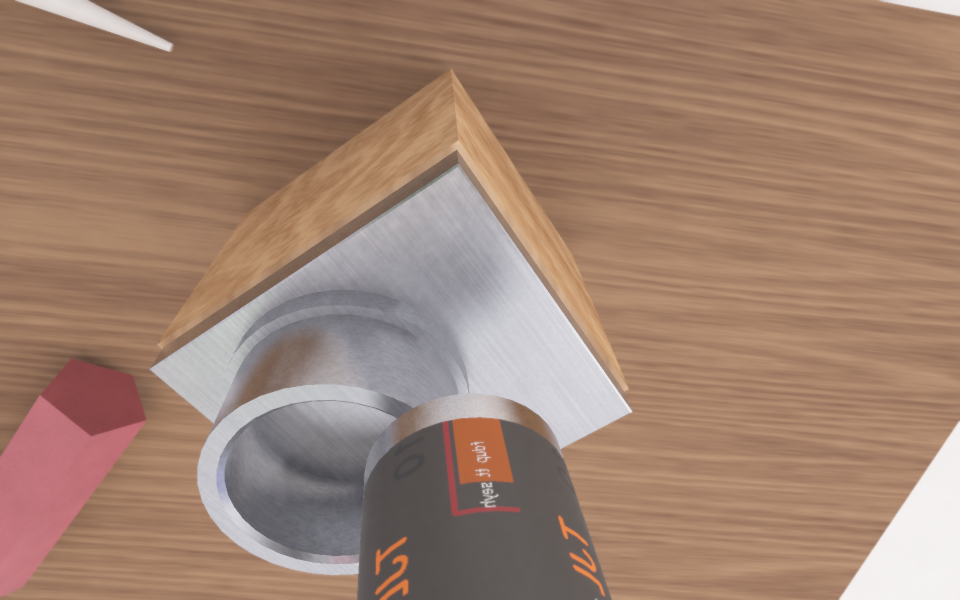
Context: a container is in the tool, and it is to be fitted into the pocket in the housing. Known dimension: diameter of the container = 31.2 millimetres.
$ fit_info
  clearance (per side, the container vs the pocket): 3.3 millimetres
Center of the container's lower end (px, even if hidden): (463, 465)
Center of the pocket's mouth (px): (333, 489)
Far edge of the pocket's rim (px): (333, 560)
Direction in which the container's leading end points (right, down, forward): [-0.12, -0.47, 0.87]
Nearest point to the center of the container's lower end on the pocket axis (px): (328, 520)

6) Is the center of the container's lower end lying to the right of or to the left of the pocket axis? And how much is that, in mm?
Right, 21.3 mm

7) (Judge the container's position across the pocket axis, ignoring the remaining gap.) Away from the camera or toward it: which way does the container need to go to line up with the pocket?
away

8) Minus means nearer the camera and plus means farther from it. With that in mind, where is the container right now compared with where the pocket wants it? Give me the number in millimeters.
-13.6 mm

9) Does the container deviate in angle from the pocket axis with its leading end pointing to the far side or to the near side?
Far side

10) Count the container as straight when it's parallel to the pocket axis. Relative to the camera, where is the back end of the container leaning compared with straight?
Toward the camera

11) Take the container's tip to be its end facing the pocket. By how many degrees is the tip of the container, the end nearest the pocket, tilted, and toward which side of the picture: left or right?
3° to the left

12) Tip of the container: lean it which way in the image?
Right
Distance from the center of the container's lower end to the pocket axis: 25.3 mm
